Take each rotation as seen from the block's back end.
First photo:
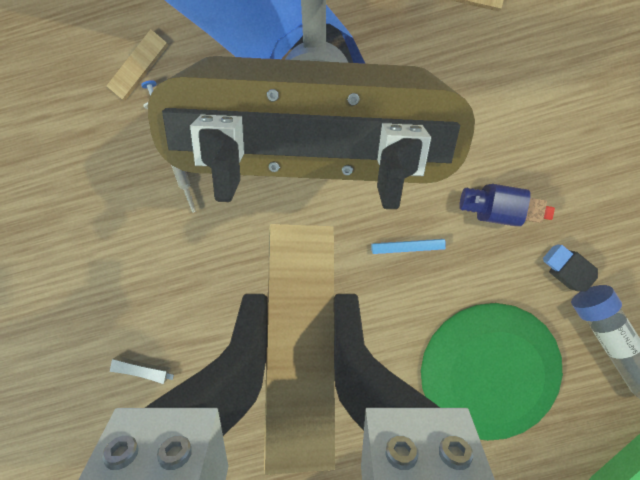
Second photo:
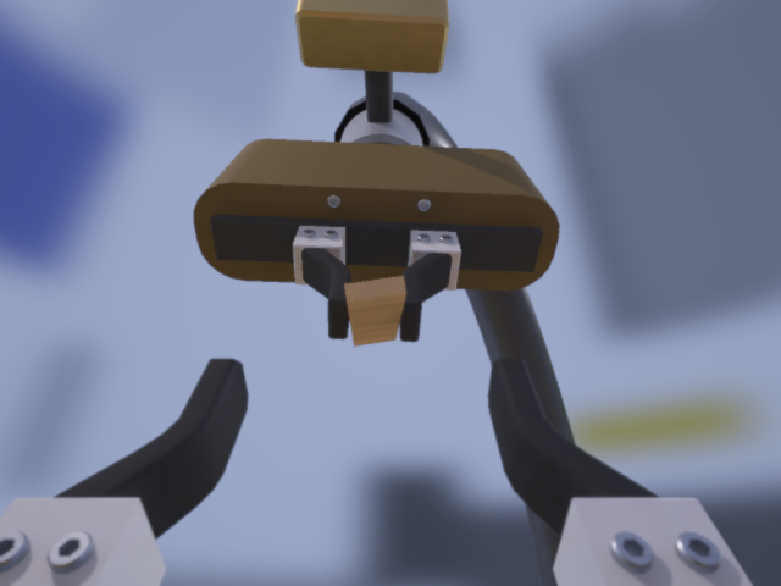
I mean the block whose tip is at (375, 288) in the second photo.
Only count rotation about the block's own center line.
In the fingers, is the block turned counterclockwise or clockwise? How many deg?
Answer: clockwise, 11°

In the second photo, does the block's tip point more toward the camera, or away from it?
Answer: toward

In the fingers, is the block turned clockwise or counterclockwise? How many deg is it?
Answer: clockwise, 11°
